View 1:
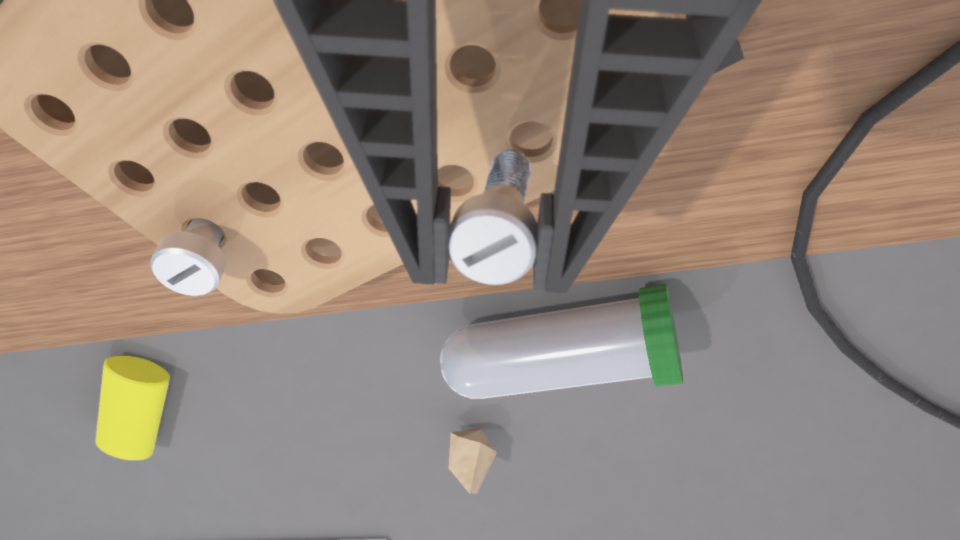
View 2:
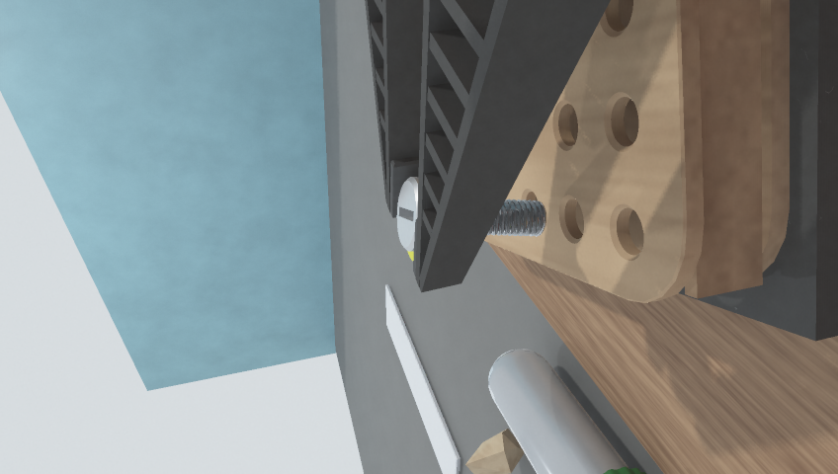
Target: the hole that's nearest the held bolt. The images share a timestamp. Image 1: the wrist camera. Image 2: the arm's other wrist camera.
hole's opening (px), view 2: (571, 219)
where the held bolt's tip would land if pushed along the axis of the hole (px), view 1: (512, 149)
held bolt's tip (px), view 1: (511, 166)
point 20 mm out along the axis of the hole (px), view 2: (484, 233)

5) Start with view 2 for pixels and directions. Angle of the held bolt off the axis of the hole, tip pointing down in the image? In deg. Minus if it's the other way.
9.9

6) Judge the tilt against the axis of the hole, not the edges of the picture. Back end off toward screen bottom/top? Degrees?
Toward screen top, 9.9°

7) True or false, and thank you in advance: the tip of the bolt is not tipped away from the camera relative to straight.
False

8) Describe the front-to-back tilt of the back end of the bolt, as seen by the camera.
Leaning toward the camera
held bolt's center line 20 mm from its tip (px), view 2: (452, 215)

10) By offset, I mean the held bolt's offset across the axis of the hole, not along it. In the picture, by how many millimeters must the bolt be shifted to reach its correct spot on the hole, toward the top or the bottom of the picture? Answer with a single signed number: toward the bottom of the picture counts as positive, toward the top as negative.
+1.3 mm

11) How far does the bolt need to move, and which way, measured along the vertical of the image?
1.3 mm toward the bottom
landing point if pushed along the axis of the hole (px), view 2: (561, 214)
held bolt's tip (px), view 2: (538, 218)
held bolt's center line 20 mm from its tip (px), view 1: (498, 218)

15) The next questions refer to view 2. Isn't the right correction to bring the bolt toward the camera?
Yes

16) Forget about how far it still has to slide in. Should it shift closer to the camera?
Yes
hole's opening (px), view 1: (531, 142)
